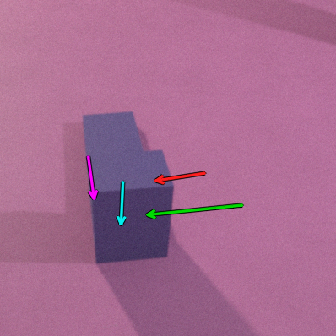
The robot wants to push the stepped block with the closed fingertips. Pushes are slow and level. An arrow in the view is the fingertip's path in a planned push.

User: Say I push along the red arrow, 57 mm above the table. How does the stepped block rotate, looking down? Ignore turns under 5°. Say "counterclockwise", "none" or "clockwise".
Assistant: clockwise
